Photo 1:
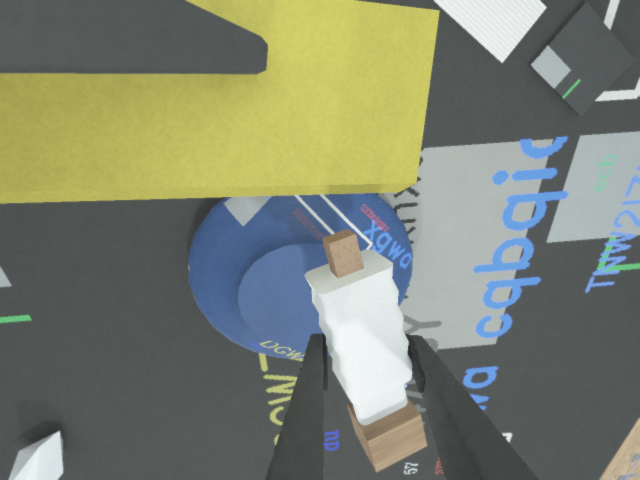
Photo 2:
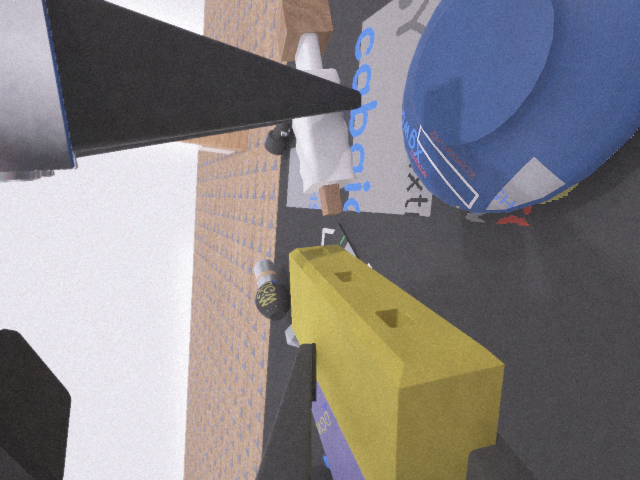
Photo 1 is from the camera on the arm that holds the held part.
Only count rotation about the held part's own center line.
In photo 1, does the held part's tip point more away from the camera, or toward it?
Toward

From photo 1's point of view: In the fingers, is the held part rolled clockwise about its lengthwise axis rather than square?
No

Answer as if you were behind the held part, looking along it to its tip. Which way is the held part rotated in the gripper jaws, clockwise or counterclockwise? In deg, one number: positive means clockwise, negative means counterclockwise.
19.4
